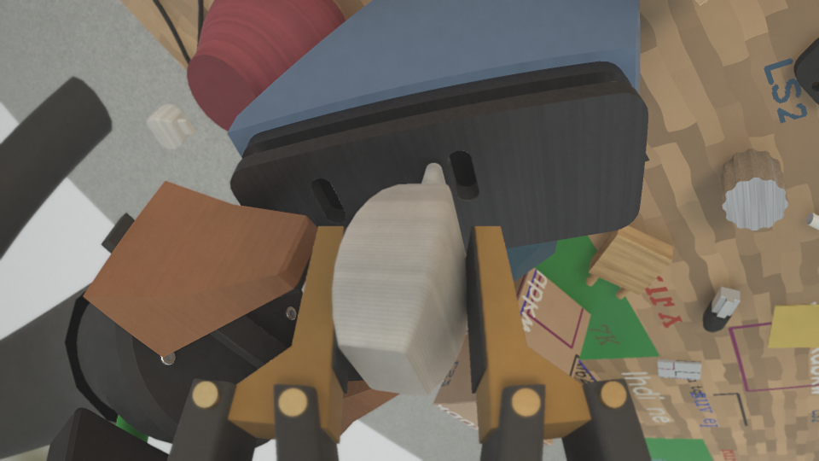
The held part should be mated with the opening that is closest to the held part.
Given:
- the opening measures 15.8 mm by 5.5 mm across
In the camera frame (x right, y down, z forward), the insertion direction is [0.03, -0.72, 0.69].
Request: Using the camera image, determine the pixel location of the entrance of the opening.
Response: (463, 177)

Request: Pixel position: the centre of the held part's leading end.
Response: (438, 183)

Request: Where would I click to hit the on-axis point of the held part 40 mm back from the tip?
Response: (398, 327)

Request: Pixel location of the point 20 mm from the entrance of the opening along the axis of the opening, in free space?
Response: (468, 237)

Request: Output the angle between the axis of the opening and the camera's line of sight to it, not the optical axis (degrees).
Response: 40°

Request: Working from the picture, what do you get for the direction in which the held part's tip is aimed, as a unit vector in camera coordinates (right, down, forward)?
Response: [0.23, -0.74, 0.63]

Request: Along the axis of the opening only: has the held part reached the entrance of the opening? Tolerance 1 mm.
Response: yes

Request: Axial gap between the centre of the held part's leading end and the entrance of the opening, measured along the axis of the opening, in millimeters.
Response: 0.5 mm

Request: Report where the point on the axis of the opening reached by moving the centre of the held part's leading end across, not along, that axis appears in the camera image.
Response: (463, 178)

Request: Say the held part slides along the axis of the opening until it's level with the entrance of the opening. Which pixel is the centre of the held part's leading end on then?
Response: (438, 182)

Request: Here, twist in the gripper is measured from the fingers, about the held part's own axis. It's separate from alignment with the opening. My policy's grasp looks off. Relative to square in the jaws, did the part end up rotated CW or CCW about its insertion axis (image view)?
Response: CCW

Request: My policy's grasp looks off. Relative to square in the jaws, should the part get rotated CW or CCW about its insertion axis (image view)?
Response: CW

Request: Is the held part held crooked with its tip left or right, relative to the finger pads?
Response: right

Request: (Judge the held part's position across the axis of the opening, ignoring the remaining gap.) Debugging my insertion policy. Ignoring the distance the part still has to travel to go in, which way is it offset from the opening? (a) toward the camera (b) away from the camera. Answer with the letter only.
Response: b

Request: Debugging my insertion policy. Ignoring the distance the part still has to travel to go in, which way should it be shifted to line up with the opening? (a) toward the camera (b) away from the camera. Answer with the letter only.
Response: a

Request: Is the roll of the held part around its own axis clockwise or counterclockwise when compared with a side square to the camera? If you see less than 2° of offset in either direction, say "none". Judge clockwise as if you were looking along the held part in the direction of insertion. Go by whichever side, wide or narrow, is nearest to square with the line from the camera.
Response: counterclockwise

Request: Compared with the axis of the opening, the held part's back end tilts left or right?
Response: left

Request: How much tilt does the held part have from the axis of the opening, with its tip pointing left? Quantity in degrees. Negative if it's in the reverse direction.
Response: -12

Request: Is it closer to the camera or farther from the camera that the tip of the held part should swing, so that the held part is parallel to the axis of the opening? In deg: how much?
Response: farther, 2°
